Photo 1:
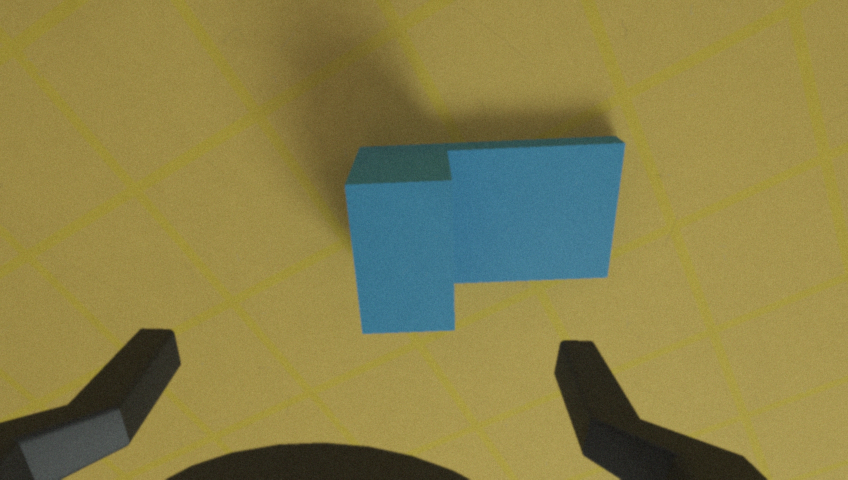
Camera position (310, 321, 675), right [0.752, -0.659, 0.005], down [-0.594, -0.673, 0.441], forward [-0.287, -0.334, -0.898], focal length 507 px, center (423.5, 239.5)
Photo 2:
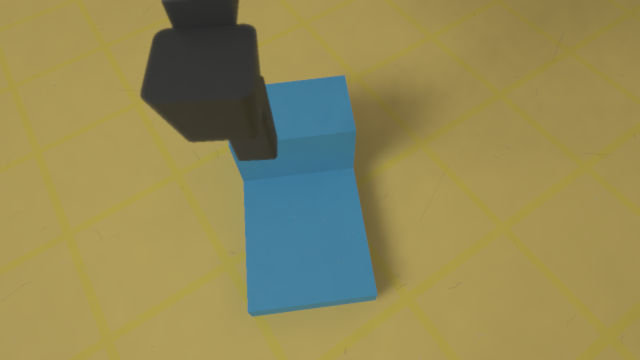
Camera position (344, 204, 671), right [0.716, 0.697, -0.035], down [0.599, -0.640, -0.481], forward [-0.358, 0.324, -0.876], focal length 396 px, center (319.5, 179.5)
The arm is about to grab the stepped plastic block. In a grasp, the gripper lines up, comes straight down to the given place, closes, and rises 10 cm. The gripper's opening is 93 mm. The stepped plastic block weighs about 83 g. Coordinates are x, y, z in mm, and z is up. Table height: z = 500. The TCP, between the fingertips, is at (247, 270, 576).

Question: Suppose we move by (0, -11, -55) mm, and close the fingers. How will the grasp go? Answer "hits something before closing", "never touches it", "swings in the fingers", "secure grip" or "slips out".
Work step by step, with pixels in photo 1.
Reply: Open fingertips: (273, 268) and (537, 276)
Their height above the table: 20 mm
Way in: clear.
The fingers overlap it by 19 mm from their tips.
Width at the pads: 30 mm
Once gripped, the pads press on it head-on.
Weight: about 83 g
Center of mass: (447, 227), 20 mm horizontally from the middle of where it's gripped
The pads can hold that.
Answer: secure grip
